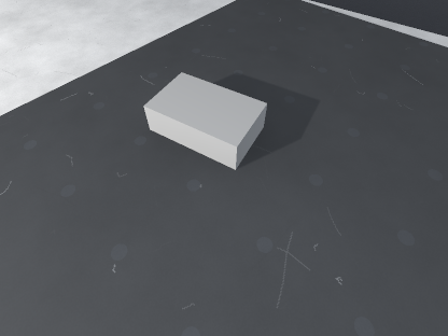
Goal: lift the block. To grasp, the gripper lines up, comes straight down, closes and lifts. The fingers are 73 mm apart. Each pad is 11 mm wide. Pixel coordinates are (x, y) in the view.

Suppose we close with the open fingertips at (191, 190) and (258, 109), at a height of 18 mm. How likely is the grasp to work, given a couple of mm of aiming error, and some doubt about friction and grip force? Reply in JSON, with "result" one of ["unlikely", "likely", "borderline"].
{"result": "unlikely"}
